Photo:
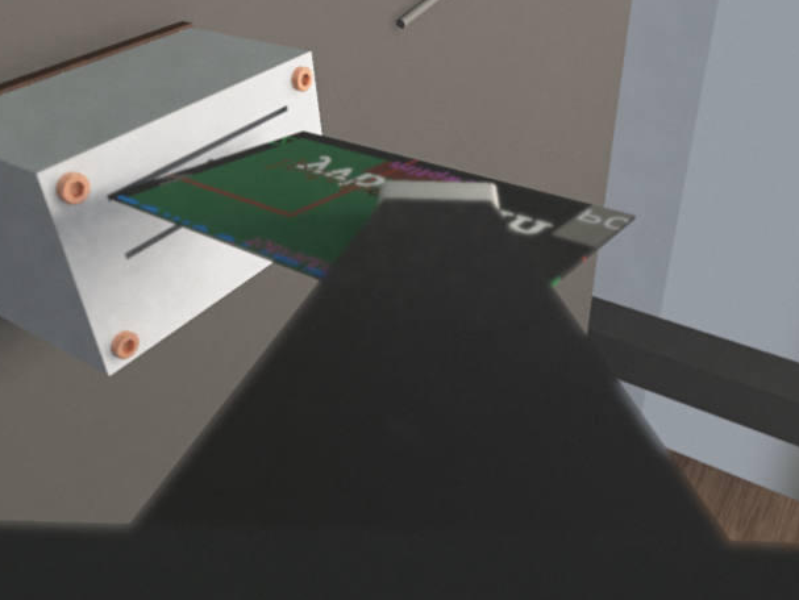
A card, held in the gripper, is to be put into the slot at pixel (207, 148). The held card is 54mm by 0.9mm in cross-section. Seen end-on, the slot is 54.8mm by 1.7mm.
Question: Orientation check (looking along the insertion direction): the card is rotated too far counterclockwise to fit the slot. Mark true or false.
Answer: False
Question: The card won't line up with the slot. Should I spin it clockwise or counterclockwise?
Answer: Spin it 8° counterclockwise.
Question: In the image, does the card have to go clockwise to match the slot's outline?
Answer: No.
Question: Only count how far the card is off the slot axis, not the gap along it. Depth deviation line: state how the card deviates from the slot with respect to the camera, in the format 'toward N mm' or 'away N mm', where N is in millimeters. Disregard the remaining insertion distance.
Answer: toward 5 mm
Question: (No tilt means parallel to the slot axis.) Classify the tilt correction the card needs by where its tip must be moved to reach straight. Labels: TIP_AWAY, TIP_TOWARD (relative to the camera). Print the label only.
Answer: TIP_TOWARD
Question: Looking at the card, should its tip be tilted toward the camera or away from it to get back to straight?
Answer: toward
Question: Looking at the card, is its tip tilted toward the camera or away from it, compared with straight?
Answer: away
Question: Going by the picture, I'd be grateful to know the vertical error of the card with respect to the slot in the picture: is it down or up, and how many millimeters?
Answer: Down, 2 mm
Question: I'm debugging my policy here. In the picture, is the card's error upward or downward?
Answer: Downward
